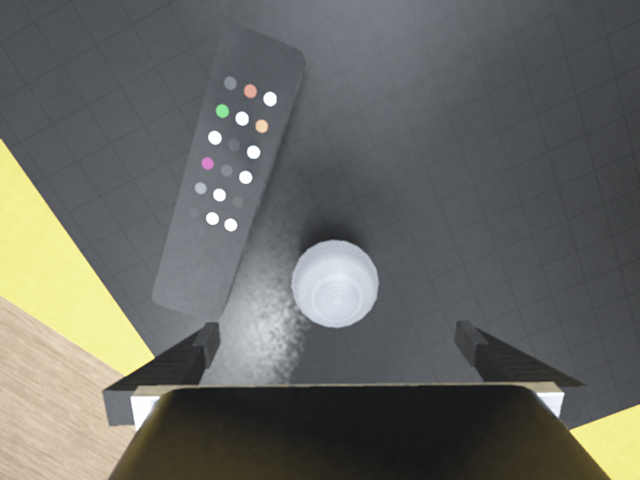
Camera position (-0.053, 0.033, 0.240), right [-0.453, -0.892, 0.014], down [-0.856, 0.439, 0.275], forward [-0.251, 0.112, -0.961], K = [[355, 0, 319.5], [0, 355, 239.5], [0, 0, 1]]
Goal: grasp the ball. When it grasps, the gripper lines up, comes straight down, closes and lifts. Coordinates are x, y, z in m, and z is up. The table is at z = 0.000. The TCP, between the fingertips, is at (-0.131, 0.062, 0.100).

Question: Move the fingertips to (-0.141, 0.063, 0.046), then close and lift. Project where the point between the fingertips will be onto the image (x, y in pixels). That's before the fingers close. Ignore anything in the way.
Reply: (337, 298)

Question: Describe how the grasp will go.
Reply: It slips out of the fingers as they lift.

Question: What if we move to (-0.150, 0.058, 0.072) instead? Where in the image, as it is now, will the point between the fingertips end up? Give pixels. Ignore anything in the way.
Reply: (356, 330)

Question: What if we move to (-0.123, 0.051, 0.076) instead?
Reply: (346, 286)

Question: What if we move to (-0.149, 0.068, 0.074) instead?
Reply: (339, 338)

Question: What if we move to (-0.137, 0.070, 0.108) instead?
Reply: (329, 362)

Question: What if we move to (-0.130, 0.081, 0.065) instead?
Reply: (301, 311)

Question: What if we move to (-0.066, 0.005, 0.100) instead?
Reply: (398, 136)

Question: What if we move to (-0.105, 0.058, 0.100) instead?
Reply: (318, 281)

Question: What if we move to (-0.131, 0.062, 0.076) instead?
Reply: (335, 308)
